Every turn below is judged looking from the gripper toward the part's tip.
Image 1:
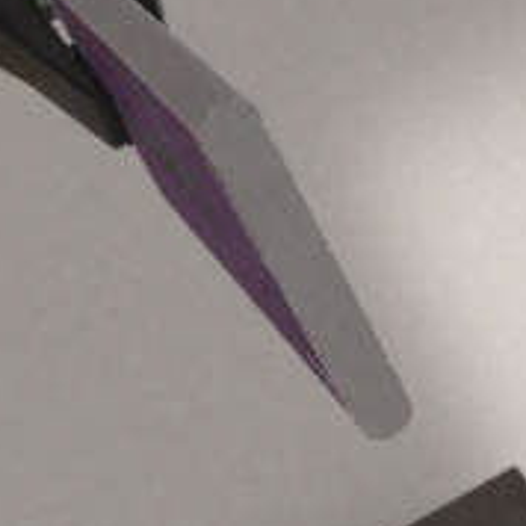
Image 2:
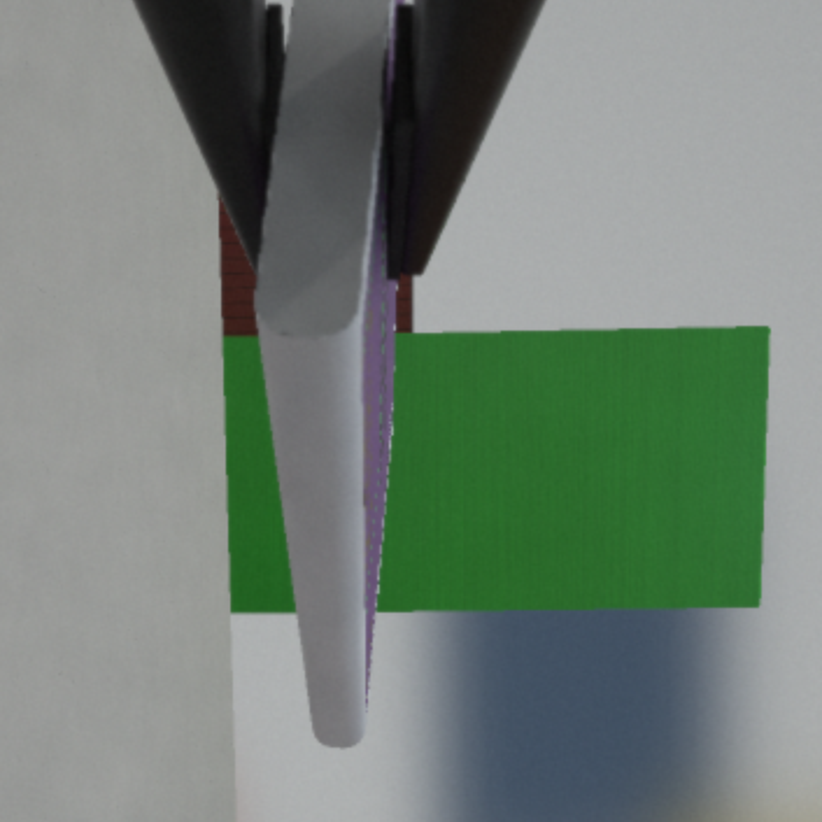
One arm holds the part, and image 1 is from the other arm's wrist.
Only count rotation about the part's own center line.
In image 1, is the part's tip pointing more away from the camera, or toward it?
Toward

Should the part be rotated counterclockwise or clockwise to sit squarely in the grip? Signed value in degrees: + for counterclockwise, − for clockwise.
5
